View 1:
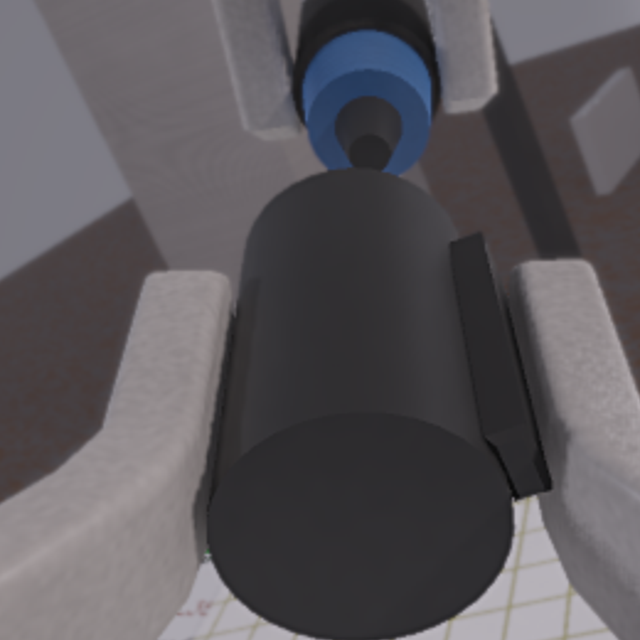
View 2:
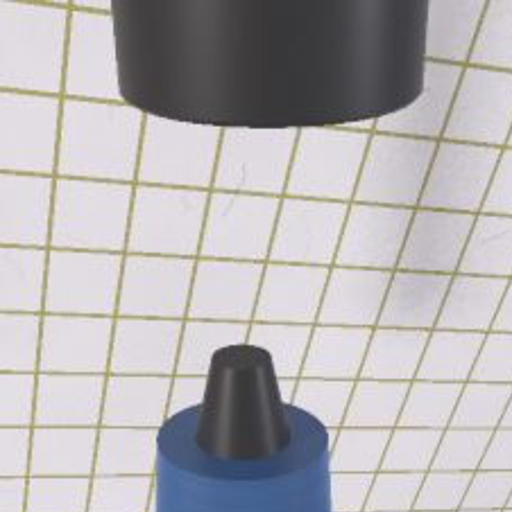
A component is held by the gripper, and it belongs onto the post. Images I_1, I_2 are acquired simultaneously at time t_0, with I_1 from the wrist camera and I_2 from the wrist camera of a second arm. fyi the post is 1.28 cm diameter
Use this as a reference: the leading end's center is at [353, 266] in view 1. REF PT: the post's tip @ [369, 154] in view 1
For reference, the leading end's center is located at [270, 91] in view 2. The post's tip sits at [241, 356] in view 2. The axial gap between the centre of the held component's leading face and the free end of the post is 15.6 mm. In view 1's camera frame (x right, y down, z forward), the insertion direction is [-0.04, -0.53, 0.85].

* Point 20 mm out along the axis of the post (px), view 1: [374, 267]
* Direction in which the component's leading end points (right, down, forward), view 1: [-0.05, -0.52, 0.85]
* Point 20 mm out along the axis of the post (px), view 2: [235, 12]
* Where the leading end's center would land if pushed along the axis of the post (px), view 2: [270, 342]
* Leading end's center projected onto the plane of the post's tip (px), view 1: [352, 179]
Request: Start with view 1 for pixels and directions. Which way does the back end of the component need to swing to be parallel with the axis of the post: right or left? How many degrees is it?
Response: 1 degree left
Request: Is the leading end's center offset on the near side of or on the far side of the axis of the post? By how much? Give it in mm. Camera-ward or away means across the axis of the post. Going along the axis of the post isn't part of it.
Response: 2.5 mm to the far side
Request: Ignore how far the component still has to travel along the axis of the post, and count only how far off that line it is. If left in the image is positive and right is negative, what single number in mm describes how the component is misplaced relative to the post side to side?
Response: +1.6 mm
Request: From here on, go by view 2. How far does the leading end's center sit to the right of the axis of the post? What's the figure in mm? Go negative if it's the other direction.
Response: 1.9
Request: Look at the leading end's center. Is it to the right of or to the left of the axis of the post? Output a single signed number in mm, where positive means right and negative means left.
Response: 1.9
